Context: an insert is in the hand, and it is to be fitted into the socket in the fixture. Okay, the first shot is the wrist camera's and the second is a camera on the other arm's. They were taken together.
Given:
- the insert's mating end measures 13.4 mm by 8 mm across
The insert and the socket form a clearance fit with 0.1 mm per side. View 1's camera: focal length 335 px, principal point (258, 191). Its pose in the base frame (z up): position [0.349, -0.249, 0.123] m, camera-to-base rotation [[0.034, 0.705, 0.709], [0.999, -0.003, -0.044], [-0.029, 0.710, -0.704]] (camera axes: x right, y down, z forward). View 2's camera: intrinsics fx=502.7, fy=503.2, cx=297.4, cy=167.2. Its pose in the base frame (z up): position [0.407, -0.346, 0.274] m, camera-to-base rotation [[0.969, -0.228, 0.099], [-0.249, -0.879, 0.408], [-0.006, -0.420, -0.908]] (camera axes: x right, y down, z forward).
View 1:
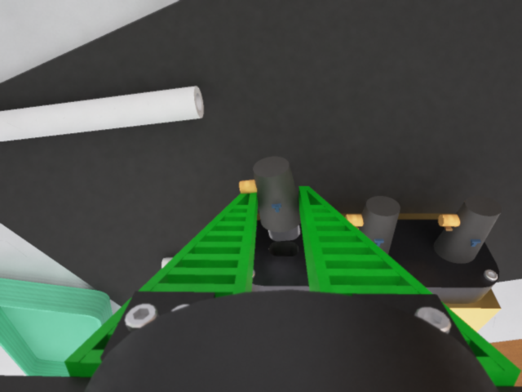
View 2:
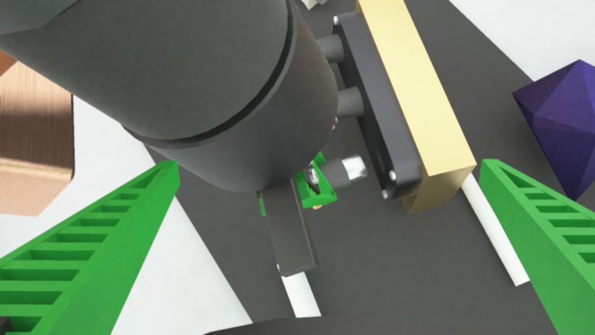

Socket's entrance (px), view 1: (283, 248)
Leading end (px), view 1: (284, 233)
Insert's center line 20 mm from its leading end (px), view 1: (278, 203)
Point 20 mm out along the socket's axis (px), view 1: (284, 220)
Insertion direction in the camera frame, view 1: [0.03, 0.70, 0.71]
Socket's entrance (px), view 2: (380, 160)
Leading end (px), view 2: (362, 164)
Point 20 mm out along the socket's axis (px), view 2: (344, 168)
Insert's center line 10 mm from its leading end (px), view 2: (345, 171)
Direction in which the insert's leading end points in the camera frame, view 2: [0.92, -0.34, 0.18]
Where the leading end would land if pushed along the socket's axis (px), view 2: (379, 160)
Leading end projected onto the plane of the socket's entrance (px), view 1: (284, 246)
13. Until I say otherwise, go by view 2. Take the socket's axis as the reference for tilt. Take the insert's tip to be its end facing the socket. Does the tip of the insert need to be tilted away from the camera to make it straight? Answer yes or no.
no
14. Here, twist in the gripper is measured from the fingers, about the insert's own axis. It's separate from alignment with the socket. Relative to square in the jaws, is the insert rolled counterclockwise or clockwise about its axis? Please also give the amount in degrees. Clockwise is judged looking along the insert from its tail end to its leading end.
0 degrees
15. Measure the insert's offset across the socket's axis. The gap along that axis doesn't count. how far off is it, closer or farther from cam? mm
farther, 1 mm
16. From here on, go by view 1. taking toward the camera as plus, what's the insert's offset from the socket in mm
-1 mm
